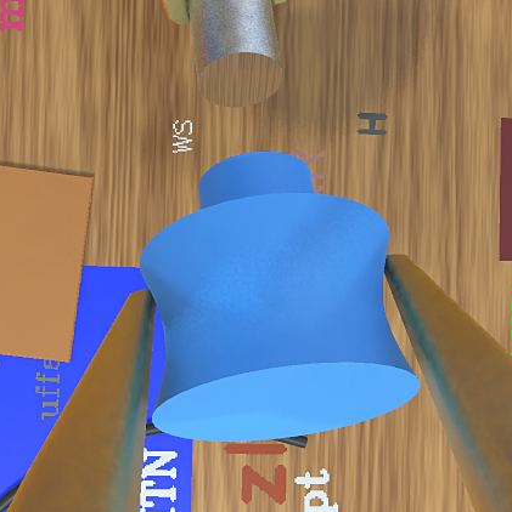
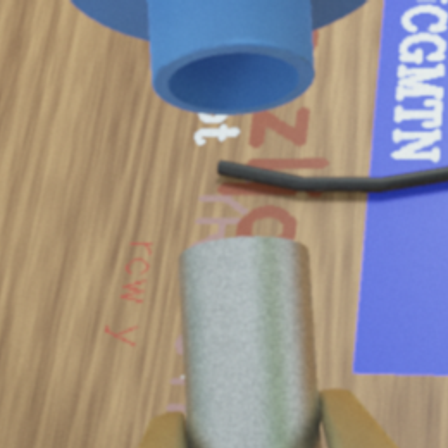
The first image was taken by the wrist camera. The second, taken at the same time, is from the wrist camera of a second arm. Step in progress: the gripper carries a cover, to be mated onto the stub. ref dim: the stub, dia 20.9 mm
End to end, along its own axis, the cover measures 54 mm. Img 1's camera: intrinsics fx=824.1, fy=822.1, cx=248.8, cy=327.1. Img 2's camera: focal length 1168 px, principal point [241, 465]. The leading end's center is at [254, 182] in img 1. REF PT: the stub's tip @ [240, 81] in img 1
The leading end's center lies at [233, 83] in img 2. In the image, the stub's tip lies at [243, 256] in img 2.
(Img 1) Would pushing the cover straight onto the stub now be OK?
Yes. It's lined up and straight, so push it straight on.
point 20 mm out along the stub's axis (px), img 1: [250, 150]
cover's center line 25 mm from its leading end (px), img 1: [268, 280]
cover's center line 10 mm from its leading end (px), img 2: [230, 23]
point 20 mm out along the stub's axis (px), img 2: [236, 135]
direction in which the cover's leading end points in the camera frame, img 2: [0.06, 0.99, -0.11]
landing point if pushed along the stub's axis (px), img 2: [243, 256]
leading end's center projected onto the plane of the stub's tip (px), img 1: [240, 81]
